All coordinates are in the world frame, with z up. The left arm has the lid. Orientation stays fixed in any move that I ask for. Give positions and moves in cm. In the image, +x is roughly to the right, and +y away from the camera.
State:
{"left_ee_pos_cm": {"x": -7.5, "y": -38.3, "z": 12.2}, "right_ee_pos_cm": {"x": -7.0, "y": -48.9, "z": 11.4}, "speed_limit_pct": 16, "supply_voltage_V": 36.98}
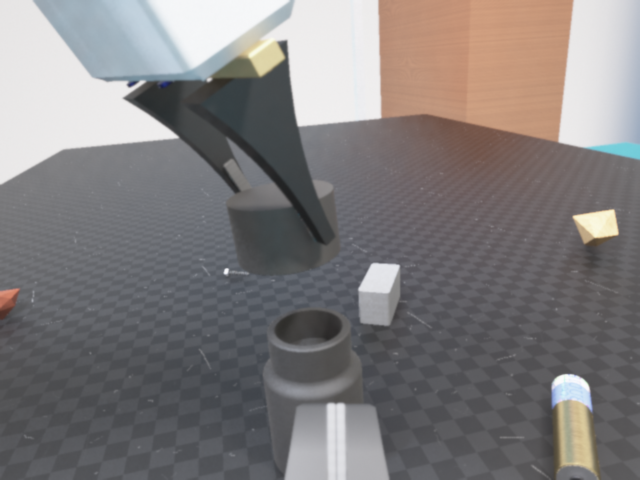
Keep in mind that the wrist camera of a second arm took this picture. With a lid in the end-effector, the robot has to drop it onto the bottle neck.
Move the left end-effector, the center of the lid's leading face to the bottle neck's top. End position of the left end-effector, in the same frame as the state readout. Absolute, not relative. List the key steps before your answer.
Now at {"x": -7.5, "y": -38.3, "z": 12.2}
Move by {"x": 0.5, "y": 0.3, "z": -3.8}
x: -7.5 + 0.5 = -7.0
y: -38.3 + 0.3 = -38.0
z: 12.2 - 3.8 = 8.4
Final answer: {"x": -7.0, "y": -38.0, "z": 8.4}
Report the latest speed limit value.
16%
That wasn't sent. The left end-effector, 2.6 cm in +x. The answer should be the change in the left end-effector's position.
{"x": 2.6, "y": 0.0, "z": 0.0}
